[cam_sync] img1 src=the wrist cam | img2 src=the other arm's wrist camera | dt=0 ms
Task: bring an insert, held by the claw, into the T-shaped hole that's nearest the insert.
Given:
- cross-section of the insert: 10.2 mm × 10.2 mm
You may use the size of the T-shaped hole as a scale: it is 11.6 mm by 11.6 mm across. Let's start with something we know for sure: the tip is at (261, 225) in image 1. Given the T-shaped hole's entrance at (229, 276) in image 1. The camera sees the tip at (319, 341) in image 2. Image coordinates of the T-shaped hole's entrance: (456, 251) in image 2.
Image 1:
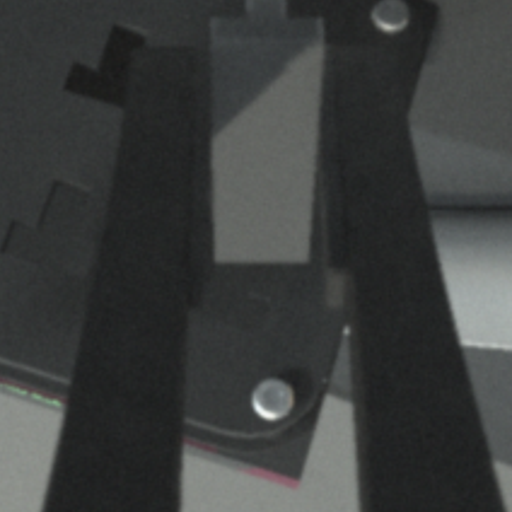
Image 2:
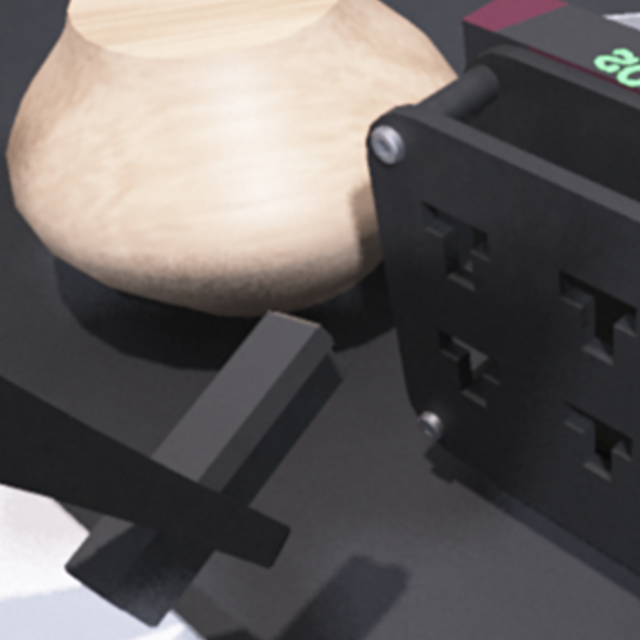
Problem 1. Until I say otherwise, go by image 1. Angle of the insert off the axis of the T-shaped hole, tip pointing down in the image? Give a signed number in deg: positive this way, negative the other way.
18

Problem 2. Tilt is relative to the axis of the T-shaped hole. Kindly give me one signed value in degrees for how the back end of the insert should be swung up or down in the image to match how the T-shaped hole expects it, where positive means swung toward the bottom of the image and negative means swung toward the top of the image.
+18°

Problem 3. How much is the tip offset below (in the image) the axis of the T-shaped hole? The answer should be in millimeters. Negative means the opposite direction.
-0.8

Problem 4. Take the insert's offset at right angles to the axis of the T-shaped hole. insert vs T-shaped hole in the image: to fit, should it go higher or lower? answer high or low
low

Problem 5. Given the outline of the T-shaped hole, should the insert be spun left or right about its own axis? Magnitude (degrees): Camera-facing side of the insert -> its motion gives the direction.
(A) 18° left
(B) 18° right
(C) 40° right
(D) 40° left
A
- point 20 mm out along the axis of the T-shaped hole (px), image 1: (228, 235)
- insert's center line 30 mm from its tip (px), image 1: (265, 53)
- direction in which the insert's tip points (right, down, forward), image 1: [0.00, 0.61, 0.79]
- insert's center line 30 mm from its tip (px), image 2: (160, 547)
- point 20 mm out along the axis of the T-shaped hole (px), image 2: (345, 334)
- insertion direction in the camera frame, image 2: [0.61, -0.55, 0.57]
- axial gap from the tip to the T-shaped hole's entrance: 21.7 mm
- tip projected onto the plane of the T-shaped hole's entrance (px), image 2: (439, 252)
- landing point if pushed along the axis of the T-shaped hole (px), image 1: (259, 271)

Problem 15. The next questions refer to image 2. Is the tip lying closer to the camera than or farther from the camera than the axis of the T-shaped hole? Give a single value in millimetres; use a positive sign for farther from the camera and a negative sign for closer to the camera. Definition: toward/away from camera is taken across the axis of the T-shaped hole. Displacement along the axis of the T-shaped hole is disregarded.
3.6

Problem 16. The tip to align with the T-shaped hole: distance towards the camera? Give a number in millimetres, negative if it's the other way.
3.6
